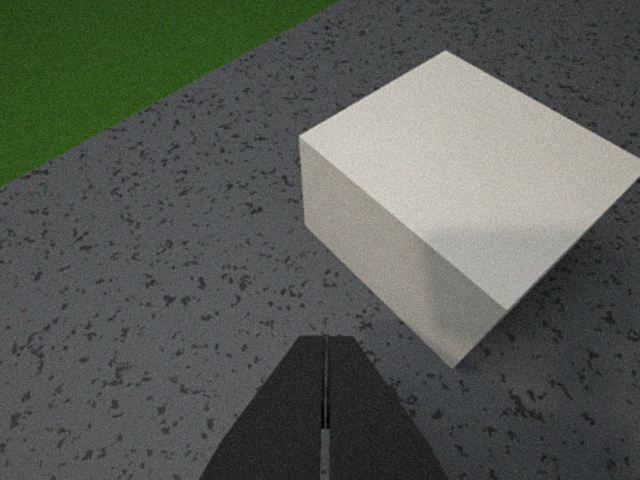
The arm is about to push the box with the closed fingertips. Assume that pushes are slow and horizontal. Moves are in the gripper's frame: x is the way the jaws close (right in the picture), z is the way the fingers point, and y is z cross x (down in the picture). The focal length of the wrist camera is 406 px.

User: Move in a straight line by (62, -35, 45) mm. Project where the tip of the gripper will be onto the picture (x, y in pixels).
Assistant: (511, 181)

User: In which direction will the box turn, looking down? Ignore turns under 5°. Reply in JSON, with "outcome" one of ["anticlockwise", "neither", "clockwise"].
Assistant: {"outcome": "anticlockwise"}
